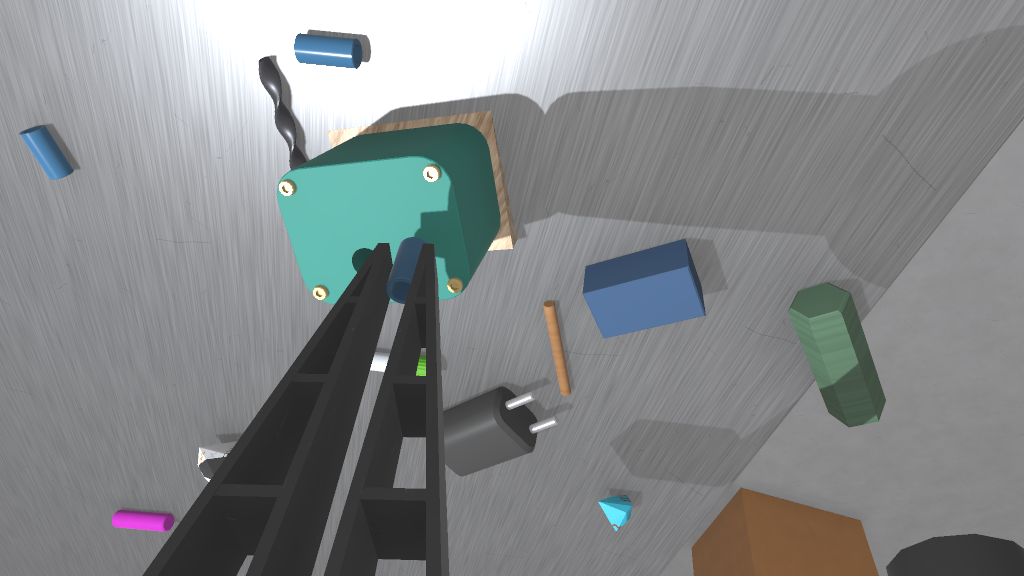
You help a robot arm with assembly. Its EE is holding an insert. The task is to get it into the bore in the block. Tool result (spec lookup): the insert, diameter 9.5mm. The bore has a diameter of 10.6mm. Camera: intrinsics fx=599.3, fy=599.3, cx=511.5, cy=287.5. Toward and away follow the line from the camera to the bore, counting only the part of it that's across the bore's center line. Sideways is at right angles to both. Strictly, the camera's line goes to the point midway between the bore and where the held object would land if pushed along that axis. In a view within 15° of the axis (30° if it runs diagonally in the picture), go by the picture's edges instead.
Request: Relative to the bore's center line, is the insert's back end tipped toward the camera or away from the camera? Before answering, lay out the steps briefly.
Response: Tip at (414, 250)
20 mm back along its center line: (403, 291)
If it were straight, that would be at (390, 278)
The difference has a component of 2.4 px away from the camera
At about 3.03 px/mm, that's 2.4 / 3.03 = 0.8 mm
Its back end leans asin(0.8 / 20) = 2° that way, so its tip points toward the camera
=> Away
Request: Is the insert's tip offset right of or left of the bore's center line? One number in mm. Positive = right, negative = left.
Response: +8.0
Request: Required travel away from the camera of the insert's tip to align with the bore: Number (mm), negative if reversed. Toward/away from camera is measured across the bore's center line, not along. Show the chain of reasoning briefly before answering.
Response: Tip at (414, 250), bore at (367, 263)
Gap along the axis ≈ 5.4 mm
Pushed straight in, it lands at (420, 243)
Its miss has a component of 50.0 px toward the camera
Scale that way ≈ 2.68 px/mm
Offset = 50.0 / 2.68 = 18.7 mm
=> +18.7
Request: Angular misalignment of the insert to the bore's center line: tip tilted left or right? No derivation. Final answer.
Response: Left
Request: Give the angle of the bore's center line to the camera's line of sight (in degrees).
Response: 34
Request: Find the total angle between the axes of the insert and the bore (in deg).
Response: 14
